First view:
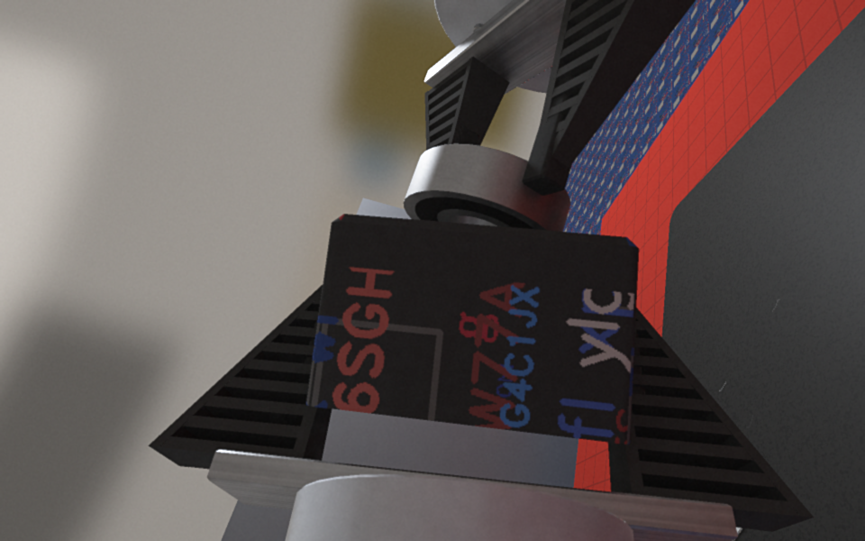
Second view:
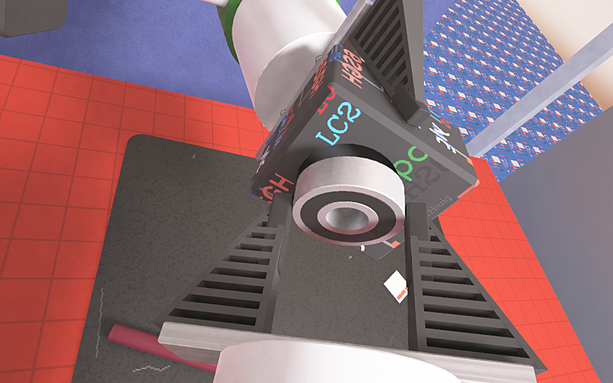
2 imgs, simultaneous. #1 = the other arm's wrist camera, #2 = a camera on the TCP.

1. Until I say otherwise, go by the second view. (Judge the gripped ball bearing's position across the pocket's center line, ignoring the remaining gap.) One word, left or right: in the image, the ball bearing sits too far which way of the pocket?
right
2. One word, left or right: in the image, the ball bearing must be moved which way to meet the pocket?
left
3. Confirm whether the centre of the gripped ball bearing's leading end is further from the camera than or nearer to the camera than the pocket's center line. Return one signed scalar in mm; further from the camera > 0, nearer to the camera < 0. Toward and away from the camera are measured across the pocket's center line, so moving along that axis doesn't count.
-2.5
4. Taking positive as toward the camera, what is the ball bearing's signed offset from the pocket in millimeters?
+2.5 mm
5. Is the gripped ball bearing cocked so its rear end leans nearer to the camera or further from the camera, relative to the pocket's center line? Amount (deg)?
further, 13.5 degrees
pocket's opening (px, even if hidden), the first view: (487, 252)
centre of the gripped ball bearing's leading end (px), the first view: (478, 229)
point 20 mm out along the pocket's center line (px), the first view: (493, 179)
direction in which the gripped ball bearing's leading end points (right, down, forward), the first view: [-0.32, 0.92, -0.23]
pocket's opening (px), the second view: (346, 187)
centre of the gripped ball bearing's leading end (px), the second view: (349, 192)
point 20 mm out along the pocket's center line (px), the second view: (345, 221)
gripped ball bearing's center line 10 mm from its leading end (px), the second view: (347, 213)
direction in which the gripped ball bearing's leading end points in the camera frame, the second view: [0.13, -0.80, 0.58]
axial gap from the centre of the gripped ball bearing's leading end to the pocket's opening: 5.8 mm
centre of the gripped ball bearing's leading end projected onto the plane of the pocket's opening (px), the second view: (349, 182)
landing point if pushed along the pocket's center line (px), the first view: (476, 251)
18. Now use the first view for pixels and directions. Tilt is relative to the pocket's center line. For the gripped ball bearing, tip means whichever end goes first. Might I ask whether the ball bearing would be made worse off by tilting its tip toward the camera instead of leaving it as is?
Yes
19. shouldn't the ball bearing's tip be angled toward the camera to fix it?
no
